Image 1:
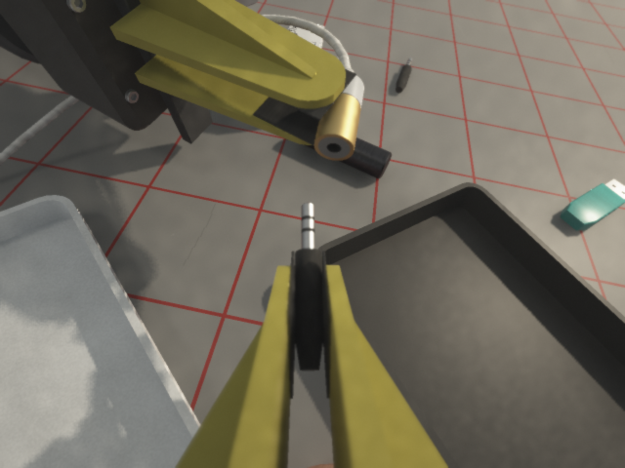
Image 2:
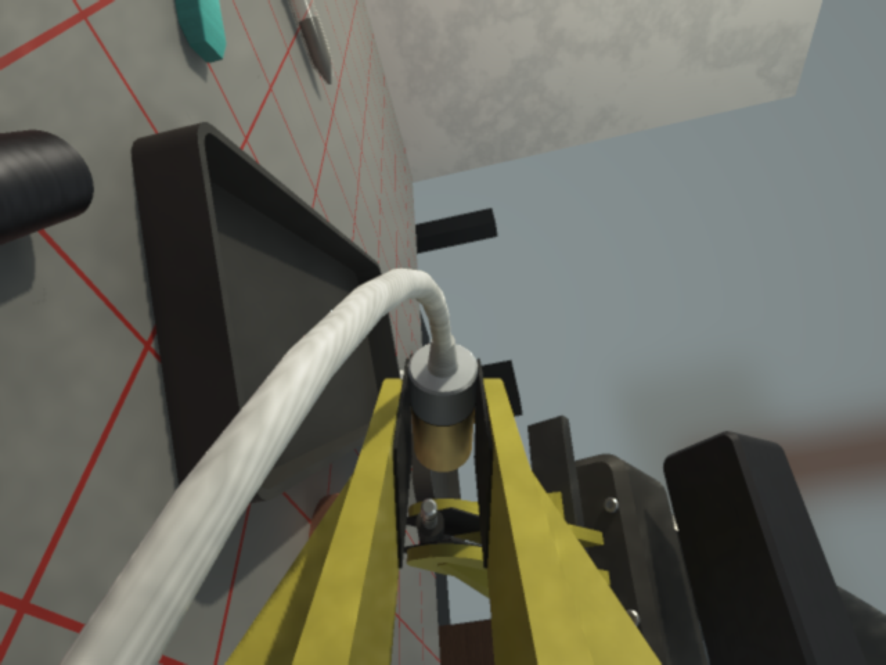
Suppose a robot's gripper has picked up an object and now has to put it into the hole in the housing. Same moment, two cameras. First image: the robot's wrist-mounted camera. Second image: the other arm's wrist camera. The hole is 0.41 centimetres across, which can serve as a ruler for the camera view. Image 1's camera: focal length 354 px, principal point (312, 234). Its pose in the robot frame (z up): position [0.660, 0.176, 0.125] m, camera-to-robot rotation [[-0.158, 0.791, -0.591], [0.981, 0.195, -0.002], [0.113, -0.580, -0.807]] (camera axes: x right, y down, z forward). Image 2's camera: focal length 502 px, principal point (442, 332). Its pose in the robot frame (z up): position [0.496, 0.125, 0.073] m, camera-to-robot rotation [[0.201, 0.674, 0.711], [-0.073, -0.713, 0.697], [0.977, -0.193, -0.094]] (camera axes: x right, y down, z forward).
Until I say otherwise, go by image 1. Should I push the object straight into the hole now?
Not yet. Tilt the object's back end 11 degrees left, pivoting on its tip. Move the object 4.0 mm right and 3.4 mm to the near side. Then slide it straight in.
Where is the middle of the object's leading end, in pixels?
(307, 204)
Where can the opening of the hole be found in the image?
(334, 147)
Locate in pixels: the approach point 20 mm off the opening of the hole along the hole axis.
(322, 209)
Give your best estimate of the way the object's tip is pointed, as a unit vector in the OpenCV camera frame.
[-0.02, -0.91, 0.42]
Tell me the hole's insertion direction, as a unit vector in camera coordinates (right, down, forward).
[0.18, -0.89, 0.42]
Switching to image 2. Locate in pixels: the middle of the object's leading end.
(428, 506)
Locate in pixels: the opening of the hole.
(443, 445)
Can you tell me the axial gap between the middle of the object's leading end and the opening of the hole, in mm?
17.6 mm
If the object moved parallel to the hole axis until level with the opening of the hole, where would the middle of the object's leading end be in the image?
(426, 465)
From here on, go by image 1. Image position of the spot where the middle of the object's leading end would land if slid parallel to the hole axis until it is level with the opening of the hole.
(318, 152)
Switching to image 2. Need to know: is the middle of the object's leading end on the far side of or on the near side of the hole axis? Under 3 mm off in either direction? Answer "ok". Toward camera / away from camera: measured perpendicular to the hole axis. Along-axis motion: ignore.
near side
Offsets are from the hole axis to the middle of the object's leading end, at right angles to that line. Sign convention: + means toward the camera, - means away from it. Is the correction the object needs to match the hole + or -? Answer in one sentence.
The correction is -.
